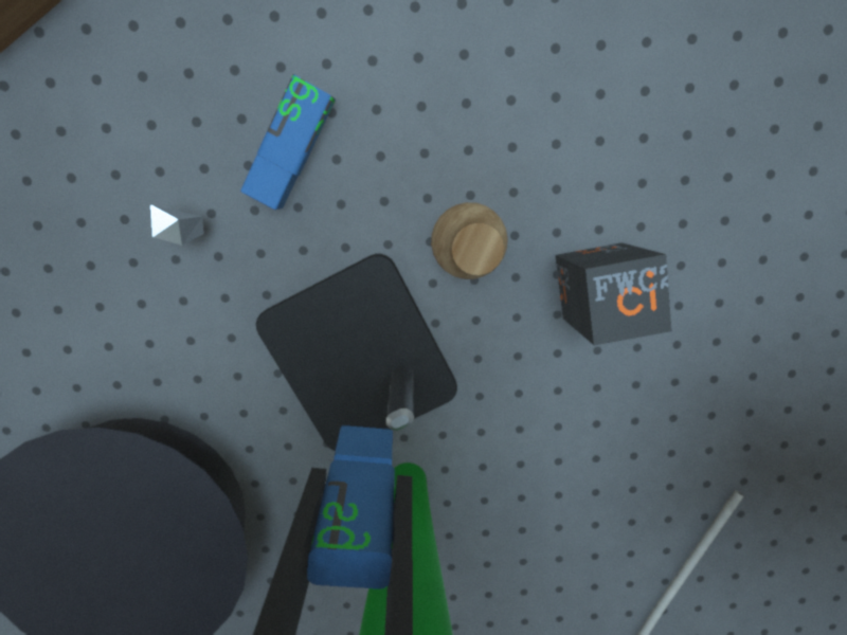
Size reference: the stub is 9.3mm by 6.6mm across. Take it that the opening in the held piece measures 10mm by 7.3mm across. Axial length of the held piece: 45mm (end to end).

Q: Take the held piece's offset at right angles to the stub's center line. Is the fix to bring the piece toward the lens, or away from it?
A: Away from the lens, 4 mm.
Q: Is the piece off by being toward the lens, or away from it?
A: Toward the lens, 4 mm.
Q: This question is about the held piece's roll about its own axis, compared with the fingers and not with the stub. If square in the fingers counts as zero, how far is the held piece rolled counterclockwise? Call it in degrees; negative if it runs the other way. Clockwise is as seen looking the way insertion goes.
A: 0
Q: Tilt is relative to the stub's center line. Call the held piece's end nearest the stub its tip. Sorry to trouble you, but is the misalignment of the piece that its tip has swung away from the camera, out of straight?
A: No
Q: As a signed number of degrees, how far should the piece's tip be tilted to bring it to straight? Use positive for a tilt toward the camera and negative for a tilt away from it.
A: -3°
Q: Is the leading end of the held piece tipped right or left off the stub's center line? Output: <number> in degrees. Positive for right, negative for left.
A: -1
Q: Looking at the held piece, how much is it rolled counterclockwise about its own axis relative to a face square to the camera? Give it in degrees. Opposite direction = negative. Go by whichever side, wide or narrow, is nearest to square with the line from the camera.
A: 2
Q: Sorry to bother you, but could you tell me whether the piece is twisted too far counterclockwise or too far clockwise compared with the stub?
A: Clockwise
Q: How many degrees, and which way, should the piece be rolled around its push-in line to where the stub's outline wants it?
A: 33° counterclockwise.
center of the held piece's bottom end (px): [365, 445]
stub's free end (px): [399, 421]
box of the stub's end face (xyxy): [391, 415, 408, 427]
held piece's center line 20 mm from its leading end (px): [359, 490]
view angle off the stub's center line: 25°
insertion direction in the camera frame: [-0.02, -0.24, 0.97]
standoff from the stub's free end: 25 mm
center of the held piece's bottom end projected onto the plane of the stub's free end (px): [371, 408]
